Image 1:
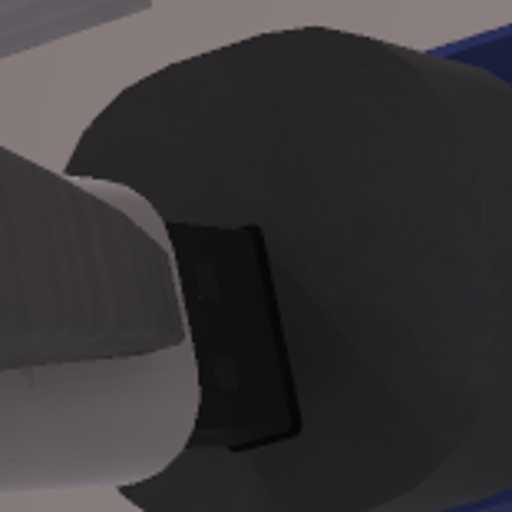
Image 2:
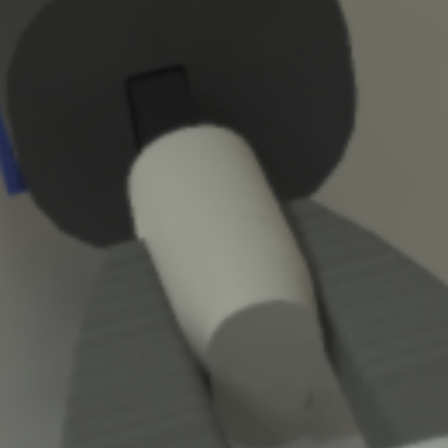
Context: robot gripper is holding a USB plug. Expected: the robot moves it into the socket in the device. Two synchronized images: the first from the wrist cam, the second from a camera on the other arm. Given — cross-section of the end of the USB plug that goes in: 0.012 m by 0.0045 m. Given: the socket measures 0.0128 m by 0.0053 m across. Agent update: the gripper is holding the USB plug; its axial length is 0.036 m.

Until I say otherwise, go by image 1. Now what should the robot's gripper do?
It's lined up and straight, so slide it straight in.
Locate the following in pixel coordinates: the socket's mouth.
[244, 338]
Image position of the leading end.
[241, 338]
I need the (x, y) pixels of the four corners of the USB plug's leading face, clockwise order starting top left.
[188, 248], [253, 229], [294, 429], [229, 447]
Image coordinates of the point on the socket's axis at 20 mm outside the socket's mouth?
[9, 331]
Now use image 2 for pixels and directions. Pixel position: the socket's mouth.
[166, 133]
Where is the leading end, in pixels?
[165, 134]
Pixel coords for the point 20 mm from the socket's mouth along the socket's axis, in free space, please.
[220, 260]
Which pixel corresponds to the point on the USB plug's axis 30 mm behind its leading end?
[250, 331]
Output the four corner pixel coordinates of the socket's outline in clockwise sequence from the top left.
[123, 77], [185, 62], [207, 188], [146, 203]
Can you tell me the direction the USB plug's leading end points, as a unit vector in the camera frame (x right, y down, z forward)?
[-0.34, -0.52, 0.78]
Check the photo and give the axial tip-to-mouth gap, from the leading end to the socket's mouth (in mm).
0.2 mm
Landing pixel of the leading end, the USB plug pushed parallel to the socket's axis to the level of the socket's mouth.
[165, 133]
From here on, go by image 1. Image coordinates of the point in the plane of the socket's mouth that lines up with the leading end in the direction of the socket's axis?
[242, 338]
